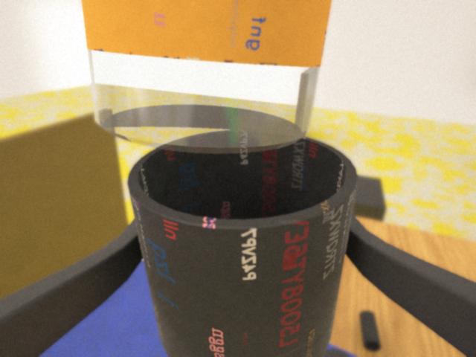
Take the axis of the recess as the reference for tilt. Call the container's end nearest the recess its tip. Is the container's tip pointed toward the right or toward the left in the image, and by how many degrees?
Toward the left, 6°
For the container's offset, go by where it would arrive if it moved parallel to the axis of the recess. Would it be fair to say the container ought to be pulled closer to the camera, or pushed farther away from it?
pulled
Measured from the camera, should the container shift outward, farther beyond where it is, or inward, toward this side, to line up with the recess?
Inward
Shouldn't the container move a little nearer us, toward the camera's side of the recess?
Yes
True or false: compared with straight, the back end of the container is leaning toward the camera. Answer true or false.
false
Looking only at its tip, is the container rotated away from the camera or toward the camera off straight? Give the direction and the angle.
Toward the camera, 3°
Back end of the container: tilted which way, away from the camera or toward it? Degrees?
Away from the camera, 3°
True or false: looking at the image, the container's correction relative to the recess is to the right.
True
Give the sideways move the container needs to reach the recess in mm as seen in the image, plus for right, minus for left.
+10.5 mm
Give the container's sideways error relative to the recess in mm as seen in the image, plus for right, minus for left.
-10.5 mm
